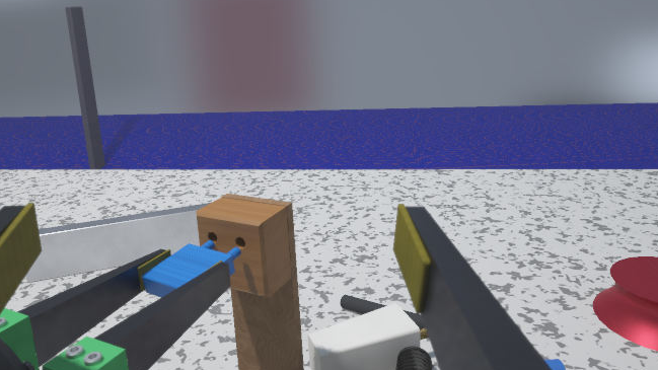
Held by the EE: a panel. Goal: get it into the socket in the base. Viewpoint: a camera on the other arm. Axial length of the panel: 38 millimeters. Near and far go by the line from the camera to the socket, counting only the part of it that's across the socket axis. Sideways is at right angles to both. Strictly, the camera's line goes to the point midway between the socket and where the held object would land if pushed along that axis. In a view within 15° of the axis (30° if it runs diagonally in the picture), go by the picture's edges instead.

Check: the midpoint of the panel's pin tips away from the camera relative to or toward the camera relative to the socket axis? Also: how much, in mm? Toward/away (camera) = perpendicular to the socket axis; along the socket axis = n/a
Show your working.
Tip at (225, 246), socket at (226, 240)
Gap along the axis ≈ 1.3 mm
Pushed straight in, it lands at (226, 245)
Its miss has a component of 2.3 px away from the camera
Scale that way ≈ 1.57 px/mm
Offset = 2.3 / 1.57 = 1.5 mm
Answer: 1.5 mm away

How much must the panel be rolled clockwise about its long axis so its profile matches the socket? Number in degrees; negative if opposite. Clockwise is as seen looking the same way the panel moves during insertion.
0

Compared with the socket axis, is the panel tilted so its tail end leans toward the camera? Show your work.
If it were straight, the panel would be seen about 45° from end-on
It's seen about 53° from end-on
Its tail end leans 53 - 45 = 8° away from the camera, so its tip points toward the camera
Answer: No

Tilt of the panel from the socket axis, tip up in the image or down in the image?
Up

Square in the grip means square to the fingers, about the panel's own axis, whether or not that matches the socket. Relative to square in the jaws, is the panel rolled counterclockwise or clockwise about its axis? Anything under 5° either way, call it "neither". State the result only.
neither
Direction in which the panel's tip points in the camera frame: [0.54, -0.33, 0.77]
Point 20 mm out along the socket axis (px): (198, 258)
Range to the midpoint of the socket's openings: 26.7 cm
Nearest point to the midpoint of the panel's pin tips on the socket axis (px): (224, 241)
